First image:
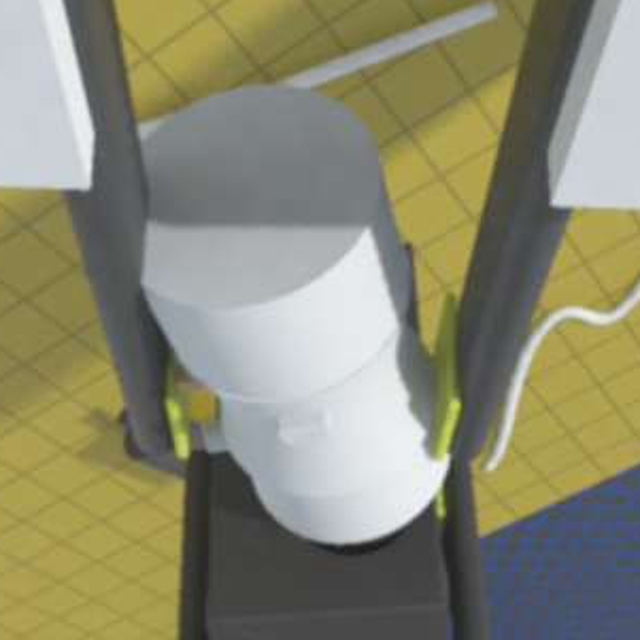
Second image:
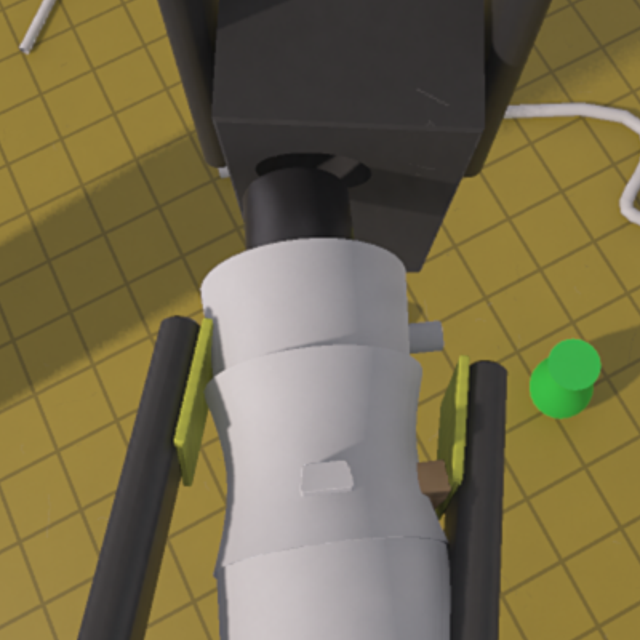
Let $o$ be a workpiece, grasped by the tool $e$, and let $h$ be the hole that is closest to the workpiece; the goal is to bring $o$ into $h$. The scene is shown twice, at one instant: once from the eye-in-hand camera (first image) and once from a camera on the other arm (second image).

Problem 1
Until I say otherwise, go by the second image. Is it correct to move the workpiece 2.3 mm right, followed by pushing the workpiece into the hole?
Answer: No. Tilt the workpiece's tail end 7.1 deg left and 13.1 deg away from the camera, pivoting on its tip. Then make that move, and push it straight in.
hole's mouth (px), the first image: (354, 512)
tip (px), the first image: (369, 498)
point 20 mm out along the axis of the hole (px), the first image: (342, 412)
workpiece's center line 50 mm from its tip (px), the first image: (279, 279)
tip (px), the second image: (295, 194)
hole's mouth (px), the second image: (313, 172)
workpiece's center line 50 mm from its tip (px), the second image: (334, 583)
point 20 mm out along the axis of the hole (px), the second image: (308, 319)
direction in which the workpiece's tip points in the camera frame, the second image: [-0.13, -0.90, 0.42]
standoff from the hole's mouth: 3.3 mm
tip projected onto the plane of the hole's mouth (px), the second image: (296, 170)
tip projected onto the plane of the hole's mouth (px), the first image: (370, 514)
